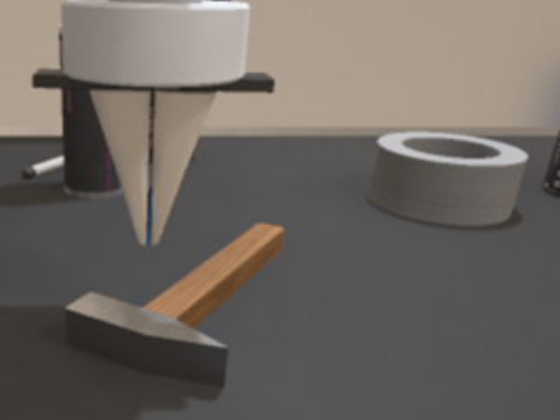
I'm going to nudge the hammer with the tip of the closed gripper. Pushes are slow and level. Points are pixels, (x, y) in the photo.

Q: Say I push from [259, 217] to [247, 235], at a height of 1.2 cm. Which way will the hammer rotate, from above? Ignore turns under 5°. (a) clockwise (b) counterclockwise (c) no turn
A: c
